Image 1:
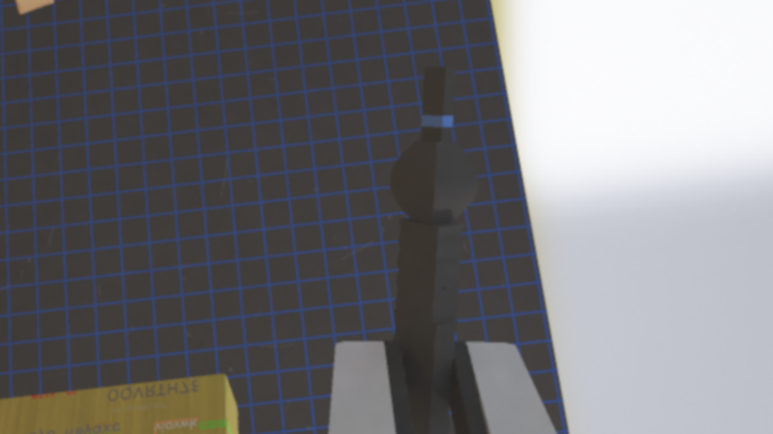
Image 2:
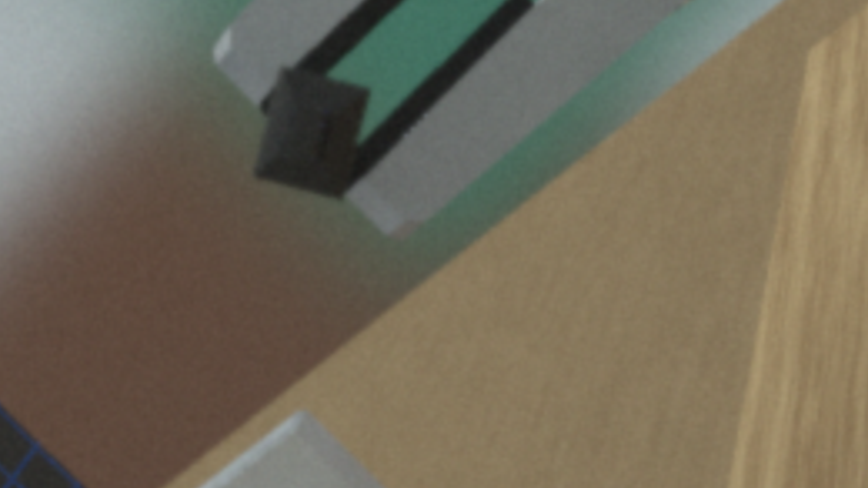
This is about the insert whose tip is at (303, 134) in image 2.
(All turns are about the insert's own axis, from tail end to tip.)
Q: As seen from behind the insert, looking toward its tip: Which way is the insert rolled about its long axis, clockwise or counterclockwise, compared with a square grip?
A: clockwise
